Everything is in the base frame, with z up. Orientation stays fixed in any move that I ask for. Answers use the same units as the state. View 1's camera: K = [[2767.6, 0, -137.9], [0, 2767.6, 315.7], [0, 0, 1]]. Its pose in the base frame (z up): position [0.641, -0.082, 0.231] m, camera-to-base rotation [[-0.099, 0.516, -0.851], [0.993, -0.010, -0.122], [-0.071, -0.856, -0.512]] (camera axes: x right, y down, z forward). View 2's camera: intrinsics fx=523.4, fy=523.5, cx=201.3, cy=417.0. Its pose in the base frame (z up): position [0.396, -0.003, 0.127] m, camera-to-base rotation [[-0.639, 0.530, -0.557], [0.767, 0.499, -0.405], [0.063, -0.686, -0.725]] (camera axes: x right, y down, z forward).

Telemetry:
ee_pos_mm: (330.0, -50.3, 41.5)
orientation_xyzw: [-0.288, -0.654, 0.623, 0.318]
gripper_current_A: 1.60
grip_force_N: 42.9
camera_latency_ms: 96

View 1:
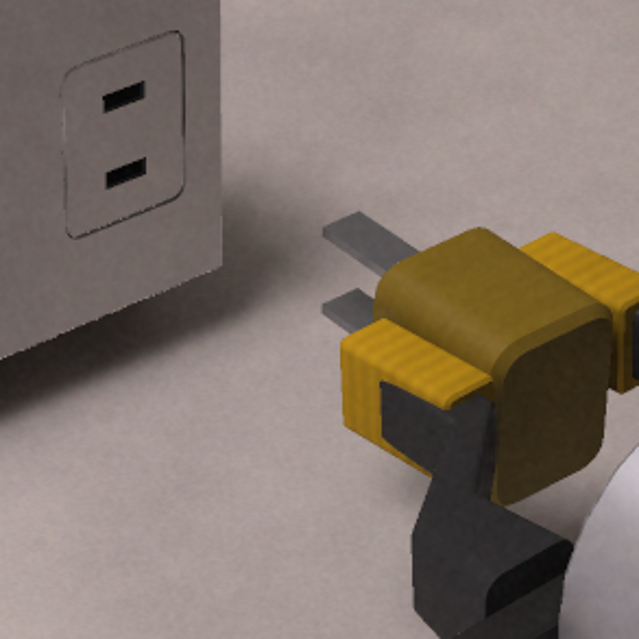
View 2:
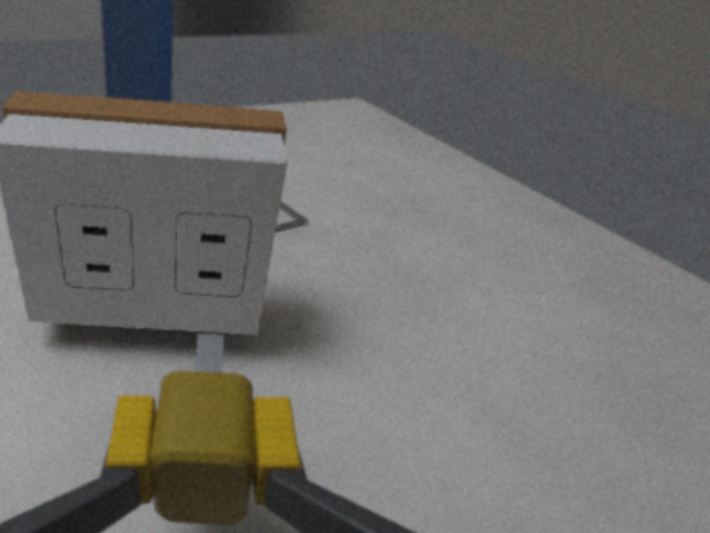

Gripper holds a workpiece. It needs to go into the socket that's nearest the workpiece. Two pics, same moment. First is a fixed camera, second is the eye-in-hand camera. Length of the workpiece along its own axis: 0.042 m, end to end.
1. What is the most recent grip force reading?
42.9 N
